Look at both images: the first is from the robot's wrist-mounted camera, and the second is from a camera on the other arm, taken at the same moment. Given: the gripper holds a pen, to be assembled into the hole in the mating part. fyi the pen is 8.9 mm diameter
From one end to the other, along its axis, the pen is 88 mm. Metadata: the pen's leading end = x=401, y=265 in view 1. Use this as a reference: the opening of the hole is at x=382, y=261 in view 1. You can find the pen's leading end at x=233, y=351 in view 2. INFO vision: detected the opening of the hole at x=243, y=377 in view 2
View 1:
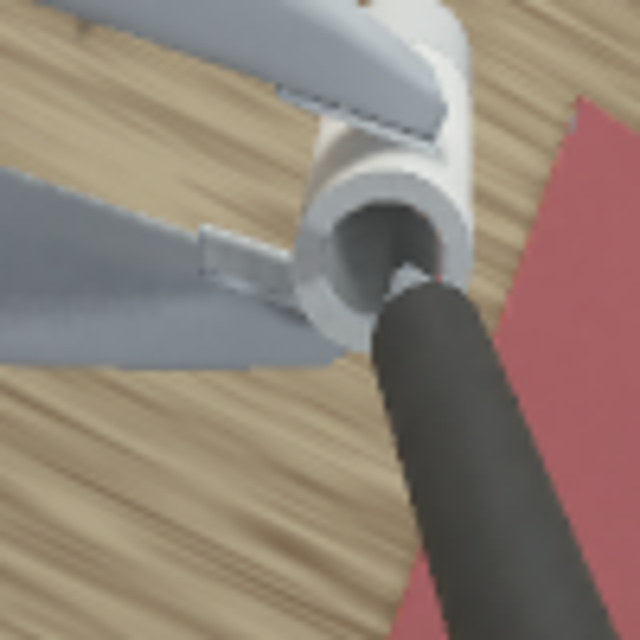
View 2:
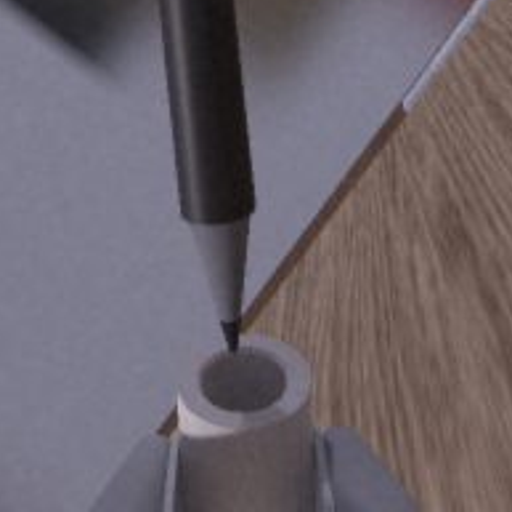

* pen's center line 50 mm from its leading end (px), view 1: x=503, y=559
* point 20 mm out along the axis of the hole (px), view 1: x=371, y=359
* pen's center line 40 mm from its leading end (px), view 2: x=196, y=6
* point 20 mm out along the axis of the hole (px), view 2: x=237, y=211
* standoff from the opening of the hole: 0.23 cm
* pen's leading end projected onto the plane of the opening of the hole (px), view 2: x=234, y=370
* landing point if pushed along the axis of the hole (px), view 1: x=402, y=255
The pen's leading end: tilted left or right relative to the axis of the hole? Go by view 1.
left
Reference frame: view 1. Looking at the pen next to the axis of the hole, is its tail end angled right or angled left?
right
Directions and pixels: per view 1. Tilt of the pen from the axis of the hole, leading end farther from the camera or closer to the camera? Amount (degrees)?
farther, 1.2 deg
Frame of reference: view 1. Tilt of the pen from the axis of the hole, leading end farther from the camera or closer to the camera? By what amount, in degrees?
farther, 1.2 deg
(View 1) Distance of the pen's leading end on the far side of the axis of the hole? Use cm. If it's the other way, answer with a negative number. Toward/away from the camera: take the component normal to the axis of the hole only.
-0.06
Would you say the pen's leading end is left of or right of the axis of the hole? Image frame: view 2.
left
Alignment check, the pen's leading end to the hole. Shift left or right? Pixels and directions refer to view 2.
right
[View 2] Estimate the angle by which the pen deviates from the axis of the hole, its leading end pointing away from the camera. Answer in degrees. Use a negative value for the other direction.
-8.0
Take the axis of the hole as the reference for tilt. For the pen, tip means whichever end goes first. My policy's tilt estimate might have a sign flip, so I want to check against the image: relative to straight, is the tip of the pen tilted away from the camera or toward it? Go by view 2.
The tip is tilted toward the camera.
